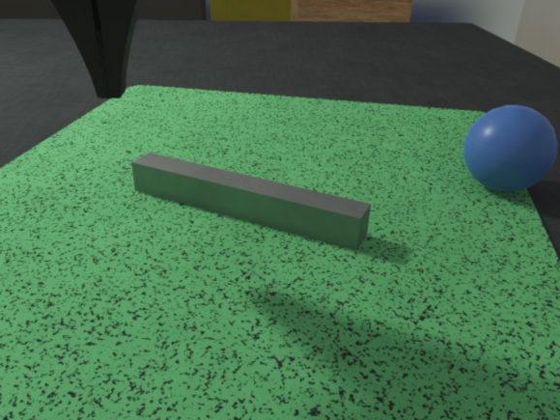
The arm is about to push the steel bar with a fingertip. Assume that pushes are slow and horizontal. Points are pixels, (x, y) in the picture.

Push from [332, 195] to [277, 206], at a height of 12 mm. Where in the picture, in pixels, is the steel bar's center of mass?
[242, 196]

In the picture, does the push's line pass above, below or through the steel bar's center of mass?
Below it

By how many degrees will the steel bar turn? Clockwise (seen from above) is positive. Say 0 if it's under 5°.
15
